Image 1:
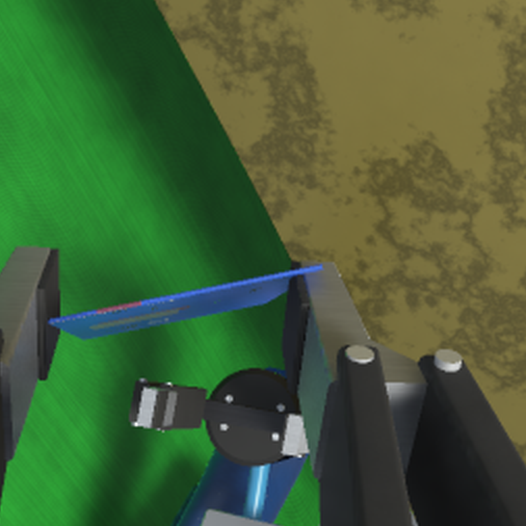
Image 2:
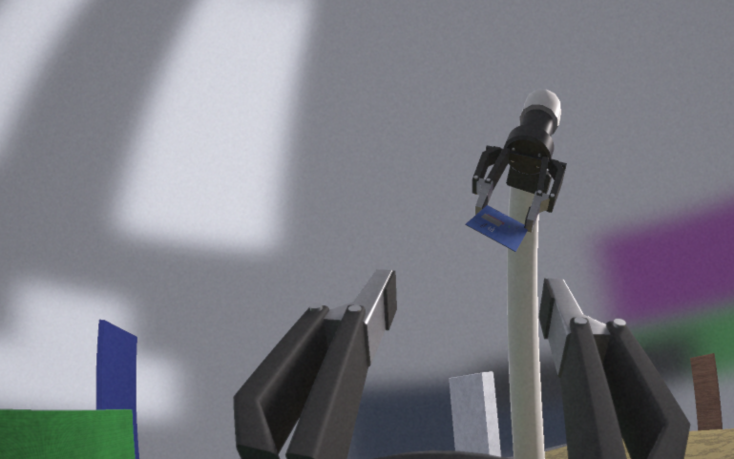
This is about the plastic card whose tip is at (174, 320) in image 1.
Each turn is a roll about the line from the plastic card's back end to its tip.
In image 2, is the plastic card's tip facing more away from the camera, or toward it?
Toward
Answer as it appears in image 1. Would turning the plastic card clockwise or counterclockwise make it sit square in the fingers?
Clockwise
